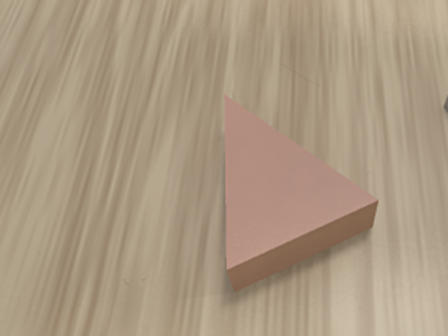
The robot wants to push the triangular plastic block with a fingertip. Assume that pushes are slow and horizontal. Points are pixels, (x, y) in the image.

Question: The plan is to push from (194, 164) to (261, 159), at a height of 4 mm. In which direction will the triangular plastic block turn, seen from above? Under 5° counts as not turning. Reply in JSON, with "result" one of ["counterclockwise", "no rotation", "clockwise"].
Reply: {"result": "clockwise"}
